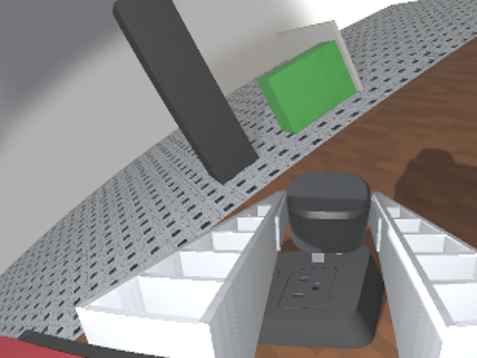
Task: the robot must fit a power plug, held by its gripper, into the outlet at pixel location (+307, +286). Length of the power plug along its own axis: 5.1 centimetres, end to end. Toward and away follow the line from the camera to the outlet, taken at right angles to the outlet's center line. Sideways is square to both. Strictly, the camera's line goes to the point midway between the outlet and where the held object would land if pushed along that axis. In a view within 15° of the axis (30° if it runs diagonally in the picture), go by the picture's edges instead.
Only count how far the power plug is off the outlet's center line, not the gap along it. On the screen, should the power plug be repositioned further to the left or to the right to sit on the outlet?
It should be repositioned further to the left.
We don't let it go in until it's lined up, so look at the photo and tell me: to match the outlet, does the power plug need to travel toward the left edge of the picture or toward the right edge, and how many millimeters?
Toward the left edge, 20.5 mm
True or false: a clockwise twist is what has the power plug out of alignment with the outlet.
False
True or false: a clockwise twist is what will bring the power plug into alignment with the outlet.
True
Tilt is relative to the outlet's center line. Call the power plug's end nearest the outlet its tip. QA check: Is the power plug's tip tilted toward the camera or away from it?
The tip is tilted 25° away from the camera.
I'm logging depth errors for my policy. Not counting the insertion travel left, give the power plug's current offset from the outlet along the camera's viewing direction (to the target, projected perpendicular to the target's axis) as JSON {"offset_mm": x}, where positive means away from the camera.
{"offset_mm": -11.8}
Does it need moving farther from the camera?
Yes.
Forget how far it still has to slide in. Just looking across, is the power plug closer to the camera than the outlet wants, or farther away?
closer
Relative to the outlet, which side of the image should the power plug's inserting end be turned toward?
Right
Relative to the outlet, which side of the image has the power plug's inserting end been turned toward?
Left
